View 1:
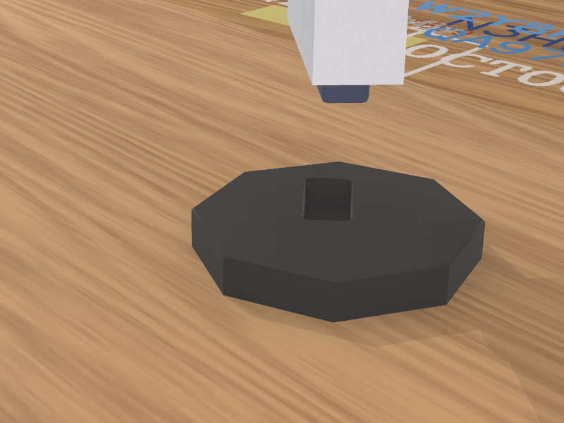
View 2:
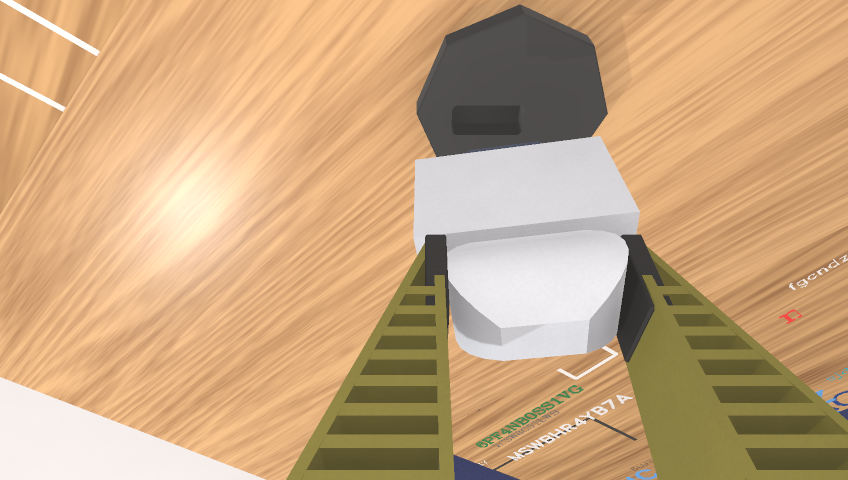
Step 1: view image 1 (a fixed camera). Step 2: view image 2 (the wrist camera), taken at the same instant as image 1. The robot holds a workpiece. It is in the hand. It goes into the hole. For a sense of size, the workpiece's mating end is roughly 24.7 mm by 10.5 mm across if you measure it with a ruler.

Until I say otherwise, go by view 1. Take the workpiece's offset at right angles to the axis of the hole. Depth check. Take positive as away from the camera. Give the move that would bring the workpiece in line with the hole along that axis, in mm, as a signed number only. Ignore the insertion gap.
+2.4
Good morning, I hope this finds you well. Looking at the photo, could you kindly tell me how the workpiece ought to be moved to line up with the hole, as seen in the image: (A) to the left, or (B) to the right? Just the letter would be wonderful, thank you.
A
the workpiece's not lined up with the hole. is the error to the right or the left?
to the right
